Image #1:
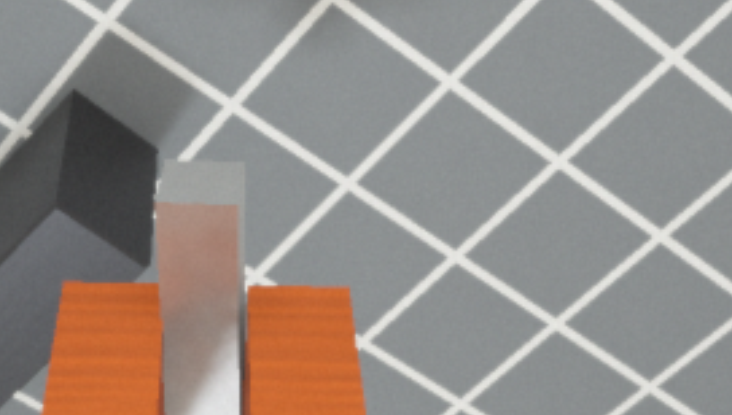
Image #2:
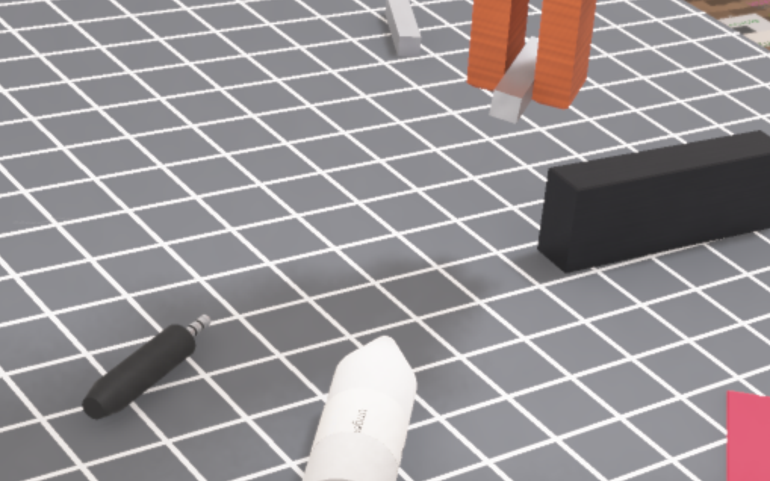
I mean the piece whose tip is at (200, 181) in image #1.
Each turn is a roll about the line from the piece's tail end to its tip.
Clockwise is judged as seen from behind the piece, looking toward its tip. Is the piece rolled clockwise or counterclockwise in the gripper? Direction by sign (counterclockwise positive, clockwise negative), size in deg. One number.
+5

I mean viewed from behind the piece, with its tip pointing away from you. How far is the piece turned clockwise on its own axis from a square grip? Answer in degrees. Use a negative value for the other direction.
-5

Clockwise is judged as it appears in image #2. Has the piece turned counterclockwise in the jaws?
No
